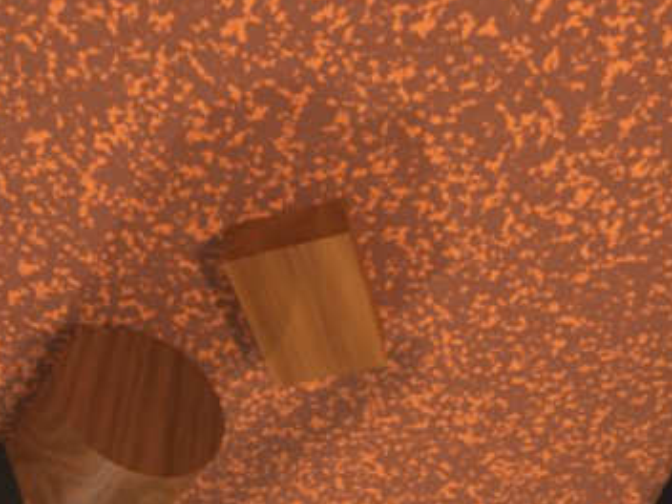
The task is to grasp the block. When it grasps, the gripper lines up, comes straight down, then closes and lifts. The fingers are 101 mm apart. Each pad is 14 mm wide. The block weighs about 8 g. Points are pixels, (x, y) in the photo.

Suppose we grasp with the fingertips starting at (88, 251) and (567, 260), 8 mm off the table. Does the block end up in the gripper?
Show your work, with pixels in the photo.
Way in: clear.
The fingers overlap it by 5 mm from their tips.
Width at the pads: 27 mm
Once gripped, the pads press on it about 5° from head-on.
Weight: about 8 g
Center of mass: (309, 297), 13 mm horizontally from the middle of where it's gripped
The pads can hold that.
Answer: Yes
